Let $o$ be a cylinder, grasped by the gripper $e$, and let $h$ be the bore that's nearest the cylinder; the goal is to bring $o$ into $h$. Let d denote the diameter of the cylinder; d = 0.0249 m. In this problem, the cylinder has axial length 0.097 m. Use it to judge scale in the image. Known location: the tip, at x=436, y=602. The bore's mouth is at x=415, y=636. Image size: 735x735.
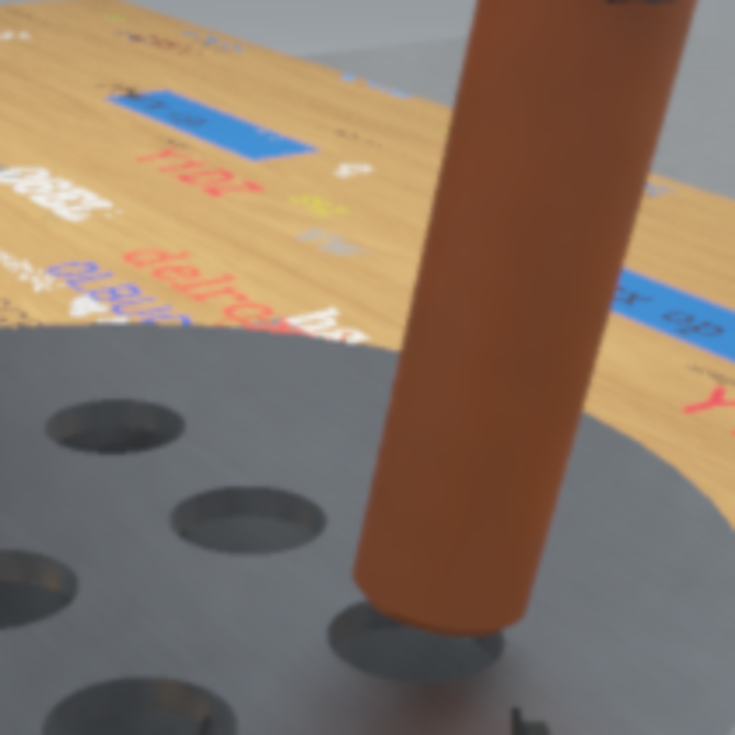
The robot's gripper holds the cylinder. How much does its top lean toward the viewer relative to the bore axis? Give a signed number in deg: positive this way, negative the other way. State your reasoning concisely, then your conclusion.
If it were straight, the cylinder would be seen about 62° from end-on
It's seen about 67° from end-on
Its top leans 67 - 62 = 5° away from the viewer, so its tip points toward the viewer
Final answer: -5
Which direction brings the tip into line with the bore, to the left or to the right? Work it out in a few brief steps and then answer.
Tip at x=436, y=602, bore at x=415, y=636
Gap along the axis ≈ 5.0 mm
Pushed straight in, it lands at x=433, y=633
Its miss has a component of 17.9 px to the right
Scale that way ≈ 7.11 px/mm
Offset = 17.9 / 7.11 = 2.5 mm
Final answer: left
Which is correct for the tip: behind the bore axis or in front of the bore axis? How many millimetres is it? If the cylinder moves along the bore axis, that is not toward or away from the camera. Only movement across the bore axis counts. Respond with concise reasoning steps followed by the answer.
Tip at x=436, y=602, bore at x=415, y=636
Gap along the axis ≈ 5.0 mm
Pushed straight in, it lands at x=433, y=633
Its miss has a component of 4.1 px away from the viewer
Scale that way ≈ 3.51 px/mm
Offset = 4.1 / 3.51 = 1.2 mm
Final answer: behind, 1.2 mm
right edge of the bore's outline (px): x=505, y=642
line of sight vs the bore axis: 60°
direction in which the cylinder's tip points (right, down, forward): [-0.18, 0.85, 0.50]
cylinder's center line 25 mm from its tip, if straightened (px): x=449, y=433
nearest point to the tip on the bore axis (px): x=417, y=605
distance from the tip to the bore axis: 2.8 mm
